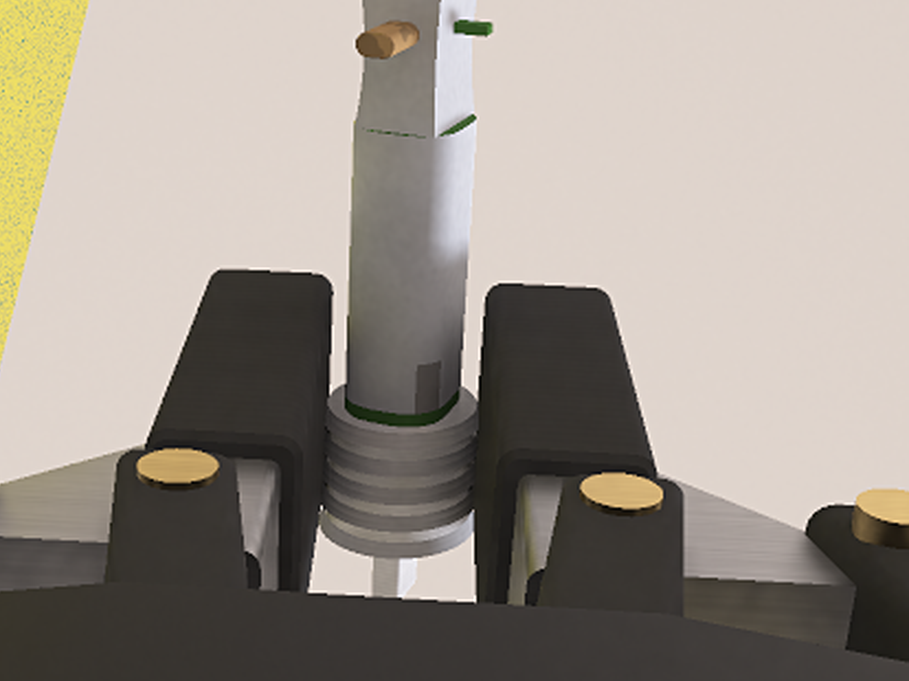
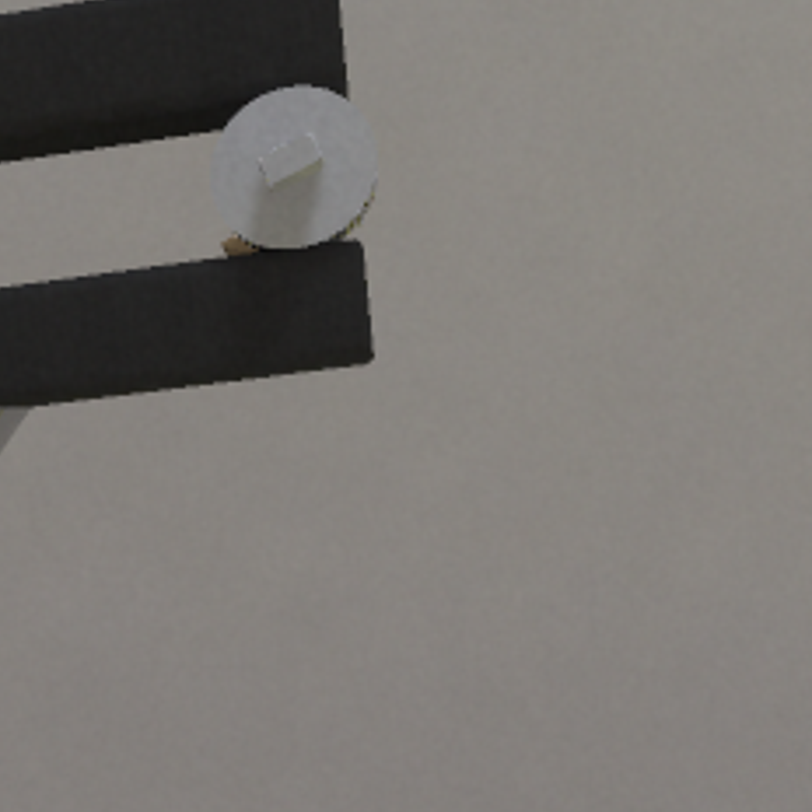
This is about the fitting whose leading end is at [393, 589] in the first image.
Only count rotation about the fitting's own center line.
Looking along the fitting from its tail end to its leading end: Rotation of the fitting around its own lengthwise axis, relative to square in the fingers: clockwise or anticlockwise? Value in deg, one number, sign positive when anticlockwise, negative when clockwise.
-19
